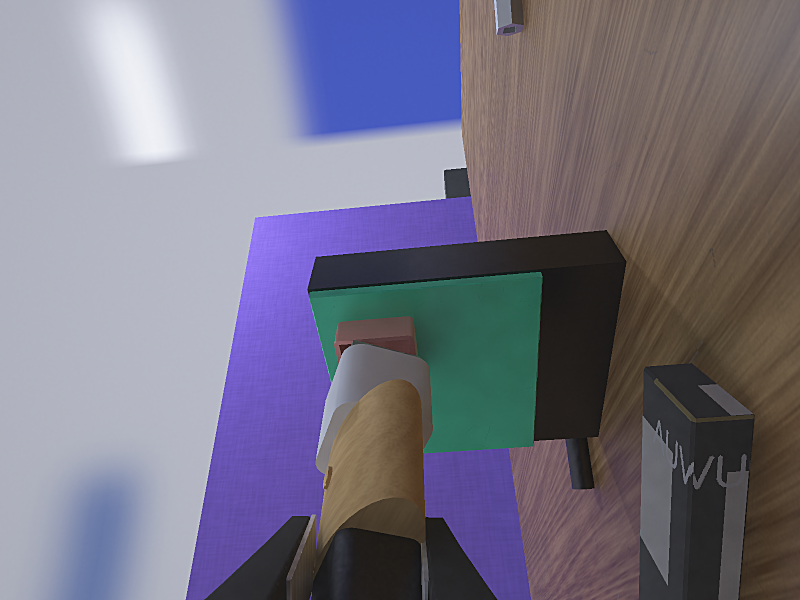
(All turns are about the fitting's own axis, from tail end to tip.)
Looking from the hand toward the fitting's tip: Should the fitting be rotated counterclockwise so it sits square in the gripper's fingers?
yes

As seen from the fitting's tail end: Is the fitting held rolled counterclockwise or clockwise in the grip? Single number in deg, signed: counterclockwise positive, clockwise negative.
-18
